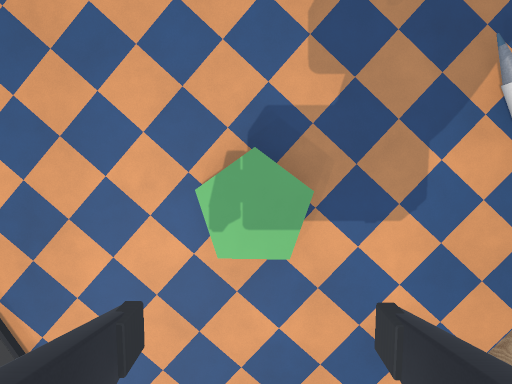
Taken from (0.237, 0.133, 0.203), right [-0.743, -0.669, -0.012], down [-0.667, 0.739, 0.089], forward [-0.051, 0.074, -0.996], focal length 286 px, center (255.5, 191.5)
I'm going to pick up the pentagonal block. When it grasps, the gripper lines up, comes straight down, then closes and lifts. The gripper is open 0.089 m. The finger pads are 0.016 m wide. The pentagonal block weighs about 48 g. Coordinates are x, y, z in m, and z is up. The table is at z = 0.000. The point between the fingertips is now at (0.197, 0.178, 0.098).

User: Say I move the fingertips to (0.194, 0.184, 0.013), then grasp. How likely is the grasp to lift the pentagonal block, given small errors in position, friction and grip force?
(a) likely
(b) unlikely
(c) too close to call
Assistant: c
